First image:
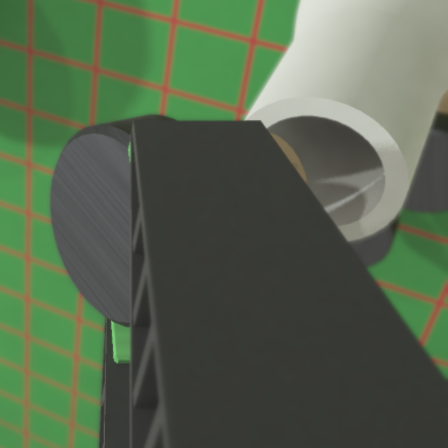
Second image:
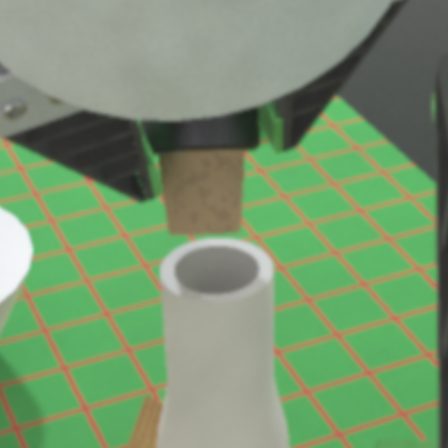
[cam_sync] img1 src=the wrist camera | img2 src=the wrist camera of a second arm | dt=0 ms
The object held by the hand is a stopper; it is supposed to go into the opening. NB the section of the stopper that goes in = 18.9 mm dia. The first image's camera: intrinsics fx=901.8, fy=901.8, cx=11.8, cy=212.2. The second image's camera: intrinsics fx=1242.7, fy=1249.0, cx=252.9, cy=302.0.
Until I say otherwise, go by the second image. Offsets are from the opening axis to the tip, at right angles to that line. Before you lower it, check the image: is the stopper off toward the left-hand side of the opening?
Yes

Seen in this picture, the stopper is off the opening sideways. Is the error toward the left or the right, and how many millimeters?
Toward the left, 2 mm

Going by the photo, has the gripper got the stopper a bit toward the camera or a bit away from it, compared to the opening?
A bit away from the camera, 5 mm.

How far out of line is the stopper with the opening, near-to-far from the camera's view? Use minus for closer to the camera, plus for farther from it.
+5 mm

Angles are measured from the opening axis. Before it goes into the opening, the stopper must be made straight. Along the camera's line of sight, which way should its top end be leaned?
Toward the camera

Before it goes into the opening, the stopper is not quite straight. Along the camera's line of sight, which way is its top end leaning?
Away from the camera
